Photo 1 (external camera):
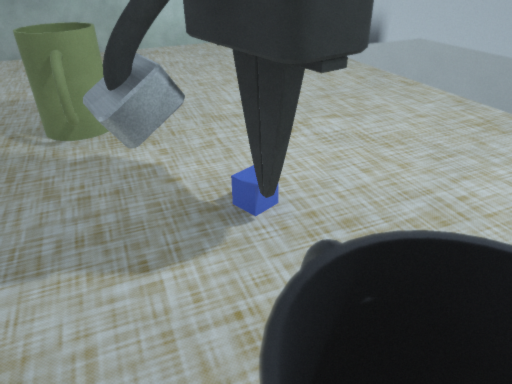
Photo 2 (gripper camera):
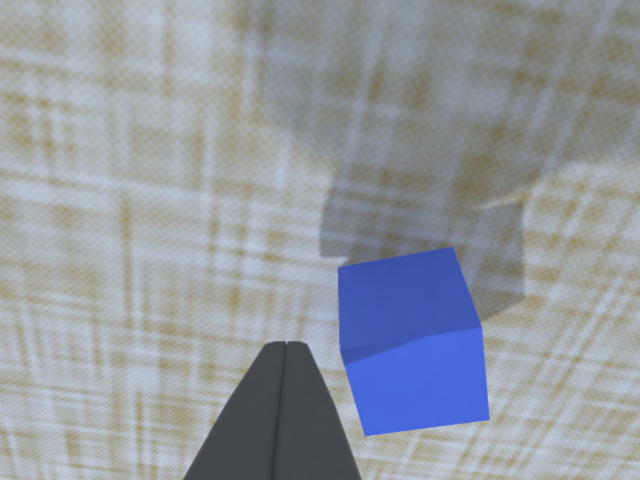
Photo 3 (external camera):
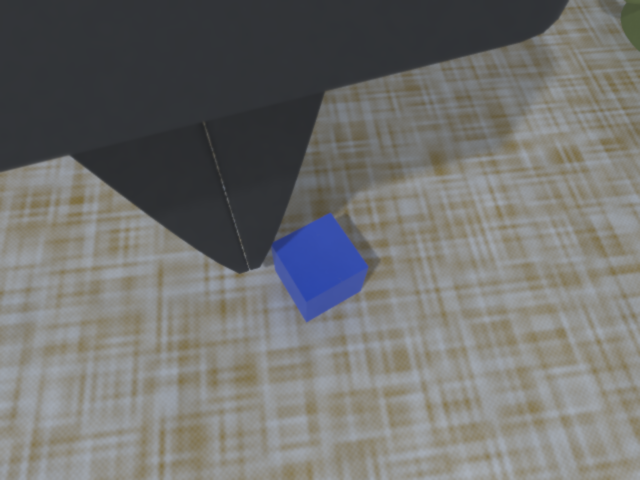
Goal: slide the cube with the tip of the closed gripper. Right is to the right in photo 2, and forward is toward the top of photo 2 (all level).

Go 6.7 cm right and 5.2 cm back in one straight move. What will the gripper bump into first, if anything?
The cube
